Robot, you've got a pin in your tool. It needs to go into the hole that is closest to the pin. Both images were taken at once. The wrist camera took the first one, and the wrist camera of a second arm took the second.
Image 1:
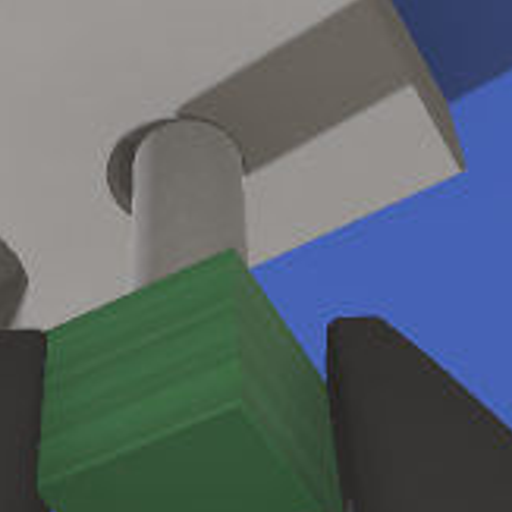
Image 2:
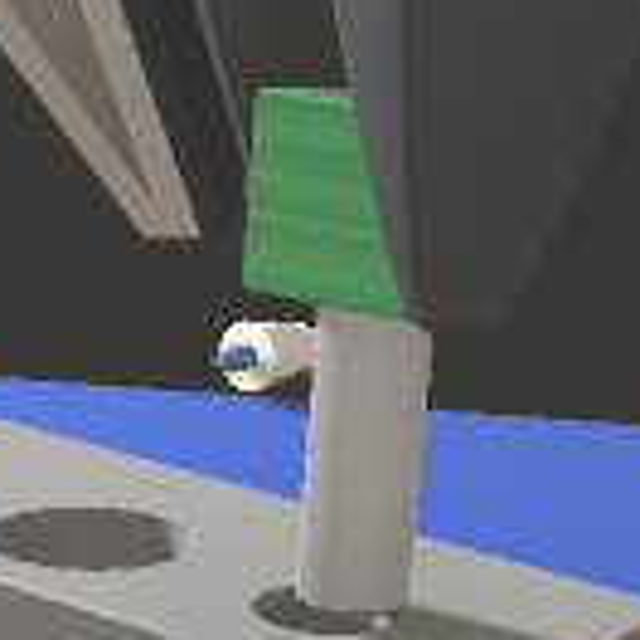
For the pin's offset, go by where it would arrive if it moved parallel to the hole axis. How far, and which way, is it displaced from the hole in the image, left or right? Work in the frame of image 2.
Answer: 2.9 mm right
